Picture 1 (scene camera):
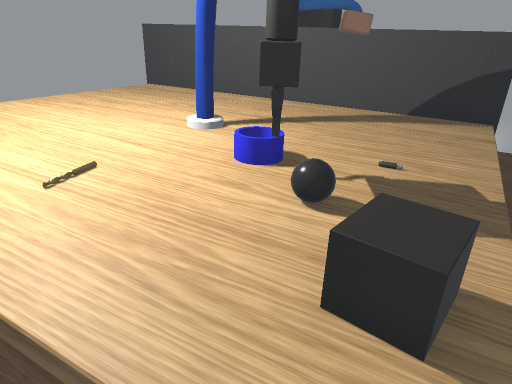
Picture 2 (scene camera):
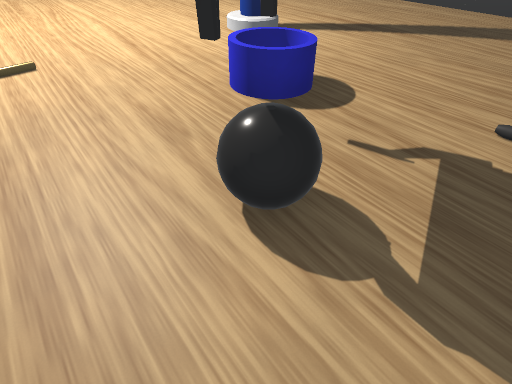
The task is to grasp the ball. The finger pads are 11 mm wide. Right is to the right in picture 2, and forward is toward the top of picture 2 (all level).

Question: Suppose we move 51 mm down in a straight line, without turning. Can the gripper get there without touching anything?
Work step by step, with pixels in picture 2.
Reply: Path of the gripper's tip: (242, 25) to (243, 96)
Height above the table: 83 mm to 32 mm
Nothing is in the way.
Answer: Yes.
